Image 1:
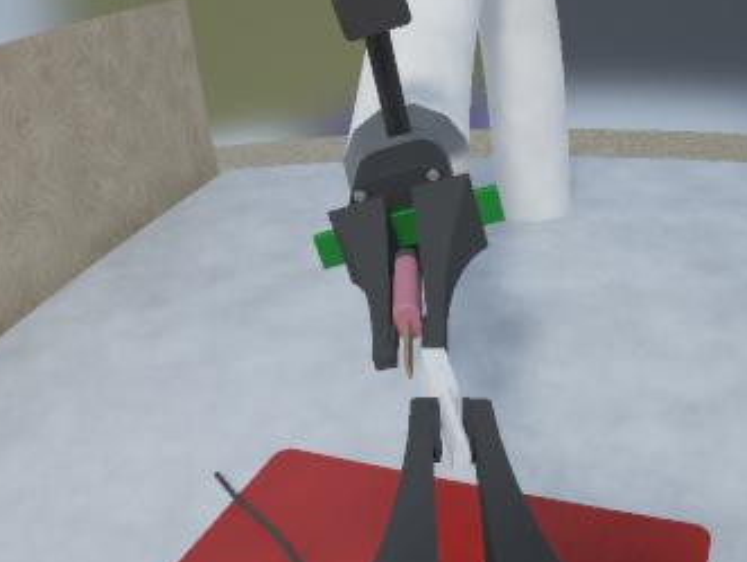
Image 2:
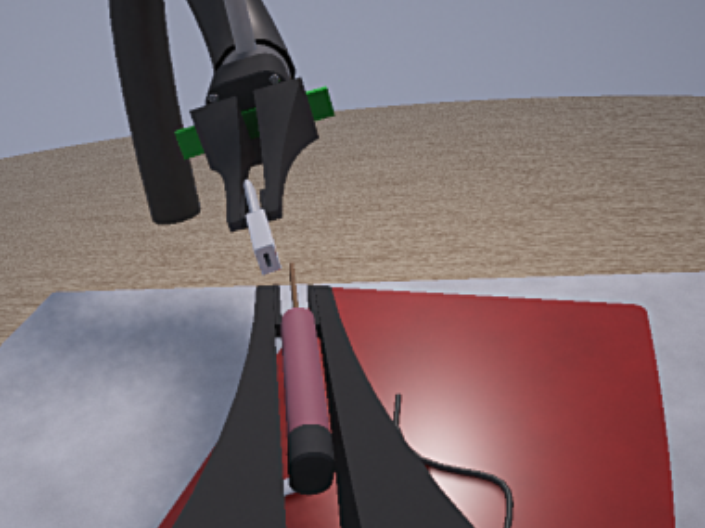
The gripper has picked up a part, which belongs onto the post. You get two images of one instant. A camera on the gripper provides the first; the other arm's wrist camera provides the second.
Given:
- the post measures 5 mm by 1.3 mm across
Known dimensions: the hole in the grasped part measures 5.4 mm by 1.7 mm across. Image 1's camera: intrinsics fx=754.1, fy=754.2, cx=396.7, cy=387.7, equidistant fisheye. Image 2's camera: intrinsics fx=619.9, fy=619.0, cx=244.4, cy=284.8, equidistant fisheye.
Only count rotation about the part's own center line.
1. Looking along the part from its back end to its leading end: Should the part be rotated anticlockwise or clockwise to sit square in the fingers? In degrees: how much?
0°

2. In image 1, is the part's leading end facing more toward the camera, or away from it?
Away
